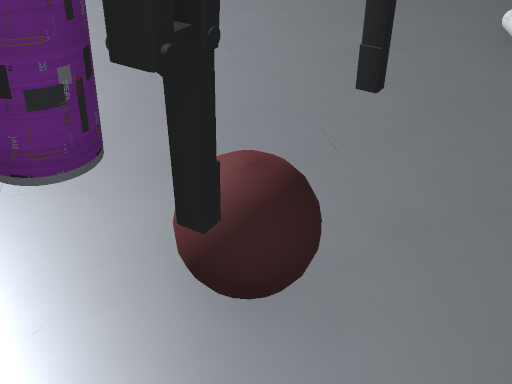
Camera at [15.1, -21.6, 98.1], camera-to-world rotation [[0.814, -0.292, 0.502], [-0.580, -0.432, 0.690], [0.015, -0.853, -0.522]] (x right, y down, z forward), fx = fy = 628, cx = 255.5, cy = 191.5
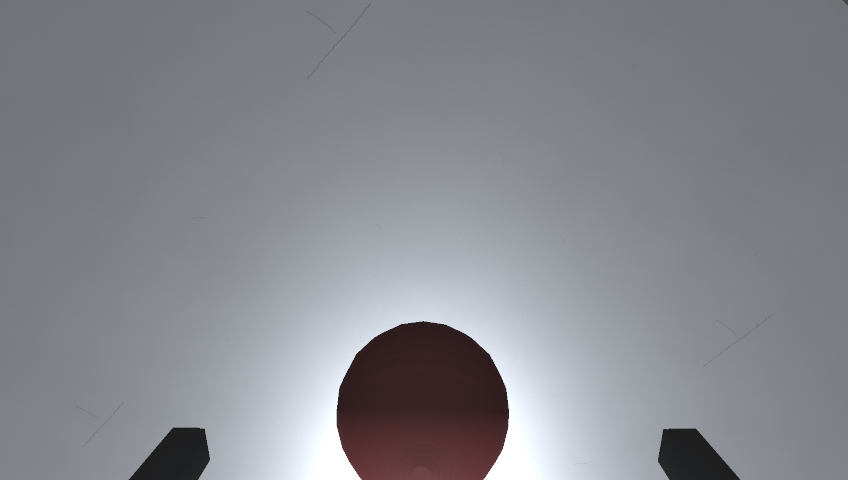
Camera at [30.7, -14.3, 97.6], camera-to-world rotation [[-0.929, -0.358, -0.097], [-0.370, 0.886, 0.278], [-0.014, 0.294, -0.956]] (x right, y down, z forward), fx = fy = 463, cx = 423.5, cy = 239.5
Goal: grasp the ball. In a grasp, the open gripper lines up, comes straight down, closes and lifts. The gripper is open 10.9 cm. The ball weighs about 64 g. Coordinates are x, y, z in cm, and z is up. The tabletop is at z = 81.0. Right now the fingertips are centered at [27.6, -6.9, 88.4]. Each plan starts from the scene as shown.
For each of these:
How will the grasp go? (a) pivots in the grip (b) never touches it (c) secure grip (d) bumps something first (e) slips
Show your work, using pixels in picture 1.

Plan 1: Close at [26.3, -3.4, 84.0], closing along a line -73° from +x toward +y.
Open fingertips: [123, 172] and [330, 265]
Their height above the table: 3.0 cm
Way in: clear.
The fingers overlap it by 2.9 cm from their tips.
Width at the pads: 5.8 cm
Once gripped, the pads press on it head-on.
Weight: about 64 g
Center of mass: [247, 224], 0.4 cm horizontally from the middle of where it's gripped
The pads can hold that.
Answer: c

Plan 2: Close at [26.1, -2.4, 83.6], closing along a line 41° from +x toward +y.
Open fingertips: [150, 295] and [232, 153]
Their height above the table: 2.6 cm
Way in: clear.
The fingers overlap it by 2.6 cm from their tips.
They meet a corner or a slope.
That's too steep for friction to hold.
Answer: e

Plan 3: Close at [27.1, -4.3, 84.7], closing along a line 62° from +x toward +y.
Open fingertips: [231, 142] and [265, 293]
Their height above the table: 3.7 cm
Way in: clear.
The fingers overlap it by 2.2 cm from their tips.
Width at the pads: 5.6 cm
Once gripped, the pads press on it about 10° from head-on.
Weight: about 64 g
Center of mass: [247, 224], 0.1 cm horizontally from the middle of where it's gripped
The pads can hold that.
Answer: c
